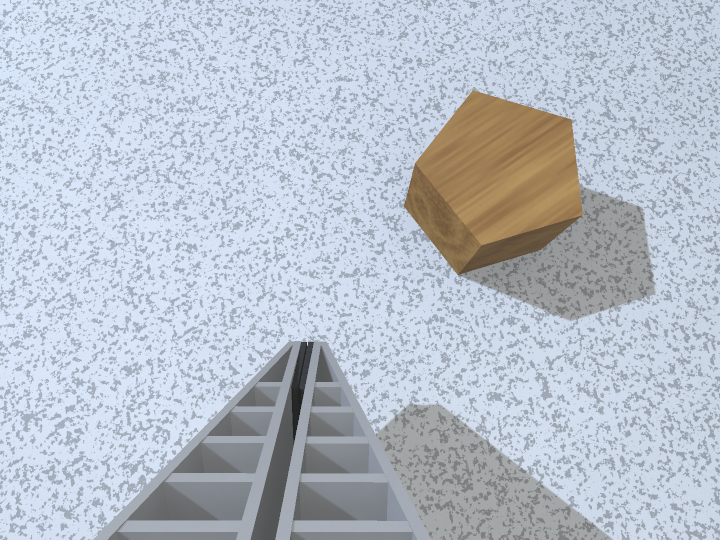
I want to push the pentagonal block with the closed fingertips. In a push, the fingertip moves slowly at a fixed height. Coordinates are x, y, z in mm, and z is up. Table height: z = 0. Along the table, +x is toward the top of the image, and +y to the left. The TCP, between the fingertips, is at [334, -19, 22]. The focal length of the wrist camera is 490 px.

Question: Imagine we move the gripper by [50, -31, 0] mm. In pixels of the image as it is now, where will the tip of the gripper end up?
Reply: [438, 168]

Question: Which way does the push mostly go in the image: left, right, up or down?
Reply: up

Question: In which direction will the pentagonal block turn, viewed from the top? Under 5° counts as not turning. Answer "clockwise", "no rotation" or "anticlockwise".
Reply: clockwise
